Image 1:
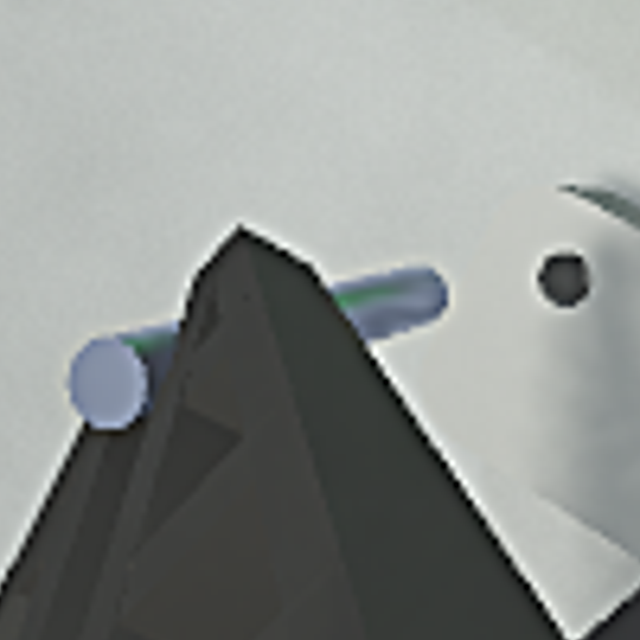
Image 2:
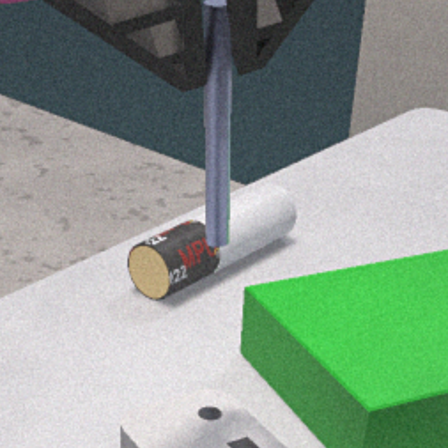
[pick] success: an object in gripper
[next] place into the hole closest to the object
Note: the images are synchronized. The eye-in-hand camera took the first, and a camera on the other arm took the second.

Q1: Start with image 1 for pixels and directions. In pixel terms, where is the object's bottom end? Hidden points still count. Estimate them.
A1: [420, 294]
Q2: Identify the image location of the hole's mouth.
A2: [564, 279]
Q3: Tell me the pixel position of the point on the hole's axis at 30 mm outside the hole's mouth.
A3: [470, 290]
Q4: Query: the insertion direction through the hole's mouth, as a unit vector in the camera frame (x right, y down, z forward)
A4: [0.34, 0.17, 0.92]
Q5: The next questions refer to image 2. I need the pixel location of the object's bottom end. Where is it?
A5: [217, 241]
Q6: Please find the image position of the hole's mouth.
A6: [209, 413]
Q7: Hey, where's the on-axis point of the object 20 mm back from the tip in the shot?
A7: [217, 145]
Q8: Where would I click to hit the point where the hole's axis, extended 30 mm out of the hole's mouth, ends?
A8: [215, 295]
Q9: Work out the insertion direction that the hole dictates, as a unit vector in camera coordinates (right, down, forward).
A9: [-0.03, 0.78, 0.62]
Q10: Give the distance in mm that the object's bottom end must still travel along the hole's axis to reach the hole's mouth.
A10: 42.0 mm
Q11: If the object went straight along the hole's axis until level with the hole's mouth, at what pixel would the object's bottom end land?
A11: [209, 412]
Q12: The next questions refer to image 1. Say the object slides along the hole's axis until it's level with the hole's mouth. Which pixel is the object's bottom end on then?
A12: [563, 277]
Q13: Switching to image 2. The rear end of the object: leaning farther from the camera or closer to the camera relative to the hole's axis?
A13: Closer
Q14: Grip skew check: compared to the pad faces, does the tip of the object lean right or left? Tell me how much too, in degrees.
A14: 12 degrees left
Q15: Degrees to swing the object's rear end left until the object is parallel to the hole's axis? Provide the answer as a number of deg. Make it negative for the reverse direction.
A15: -2
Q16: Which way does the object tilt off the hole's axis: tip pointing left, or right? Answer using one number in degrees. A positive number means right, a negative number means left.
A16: 2
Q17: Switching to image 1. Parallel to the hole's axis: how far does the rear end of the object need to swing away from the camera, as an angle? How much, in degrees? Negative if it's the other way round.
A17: -1
